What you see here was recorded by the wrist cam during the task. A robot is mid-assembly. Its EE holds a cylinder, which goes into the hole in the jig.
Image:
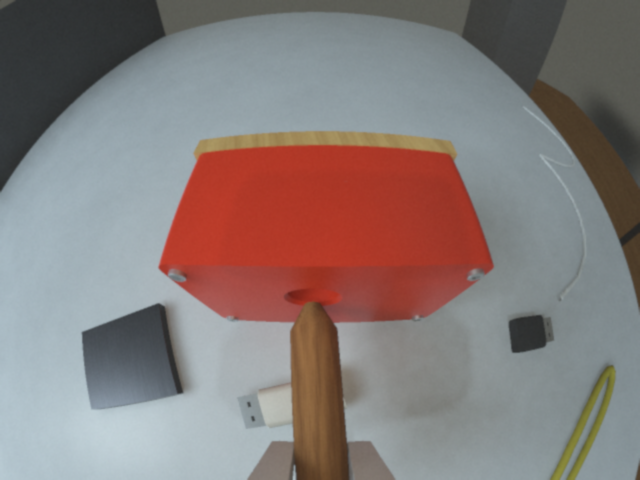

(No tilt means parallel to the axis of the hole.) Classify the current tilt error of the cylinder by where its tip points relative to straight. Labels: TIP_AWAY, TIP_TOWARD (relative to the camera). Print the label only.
TIP_AWAY

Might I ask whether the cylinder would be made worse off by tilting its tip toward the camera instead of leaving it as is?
No

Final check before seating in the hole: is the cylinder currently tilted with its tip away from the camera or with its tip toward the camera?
It is tilted with its tip 6.8° away from the camera.

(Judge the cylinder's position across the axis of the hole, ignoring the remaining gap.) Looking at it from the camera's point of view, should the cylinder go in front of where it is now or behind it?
front

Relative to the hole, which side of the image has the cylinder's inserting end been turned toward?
Left
